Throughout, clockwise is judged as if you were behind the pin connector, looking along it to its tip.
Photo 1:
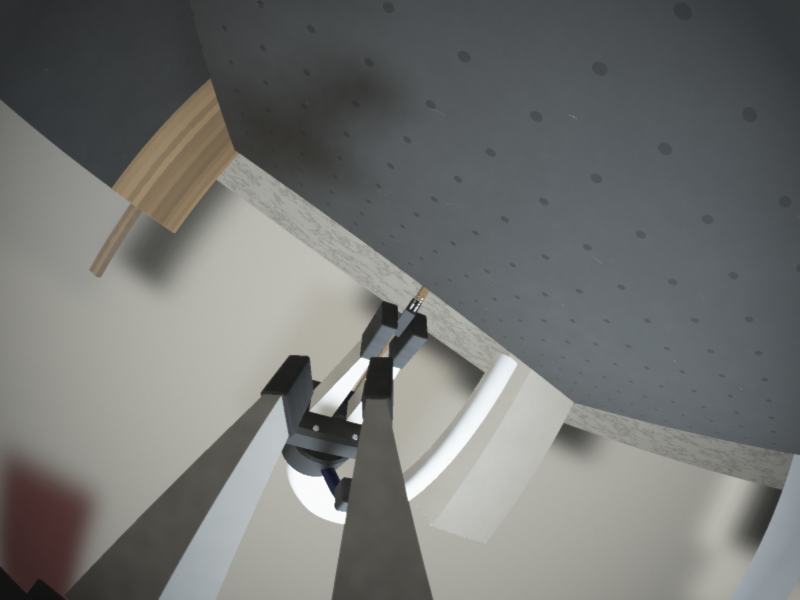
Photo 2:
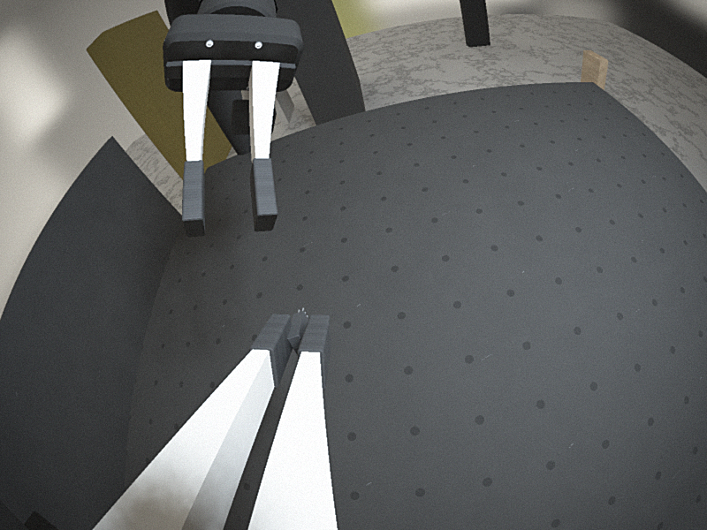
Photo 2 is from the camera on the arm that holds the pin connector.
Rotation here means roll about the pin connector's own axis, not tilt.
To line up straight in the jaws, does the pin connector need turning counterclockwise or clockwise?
clockwise
